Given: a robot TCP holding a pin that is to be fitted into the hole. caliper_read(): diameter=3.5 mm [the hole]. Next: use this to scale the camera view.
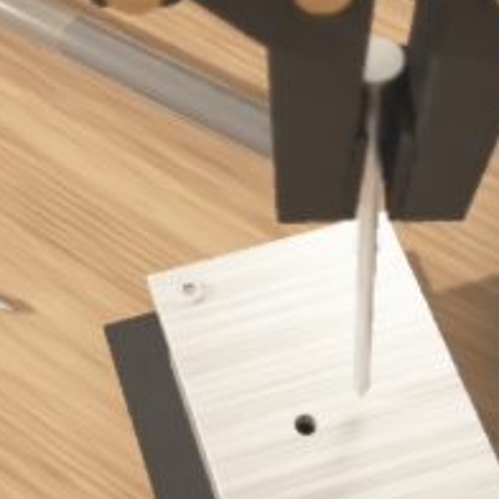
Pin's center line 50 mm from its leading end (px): (368, 206)
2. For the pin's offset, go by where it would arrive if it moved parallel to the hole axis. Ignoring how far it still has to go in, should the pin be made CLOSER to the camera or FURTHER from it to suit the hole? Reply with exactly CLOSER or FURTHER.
CLOSER
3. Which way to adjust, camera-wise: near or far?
Near.
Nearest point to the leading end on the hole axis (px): (306, 417)
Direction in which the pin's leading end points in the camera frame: [0.08, 0.52, 0.85]
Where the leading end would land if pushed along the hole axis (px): (358, 404)
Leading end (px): (360, 397)
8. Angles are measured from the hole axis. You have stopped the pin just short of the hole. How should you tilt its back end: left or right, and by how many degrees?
Right, 4.5°
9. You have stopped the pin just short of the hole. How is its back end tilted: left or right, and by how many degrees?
Left, 4.5°
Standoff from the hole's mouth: 3 mm
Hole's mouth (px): (305, 424)
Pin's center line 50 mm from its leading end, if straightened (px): (402, 212)
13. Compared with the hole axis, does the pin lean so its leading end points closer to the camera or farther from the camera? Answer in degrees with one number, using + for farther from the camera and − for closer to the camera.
-0.1
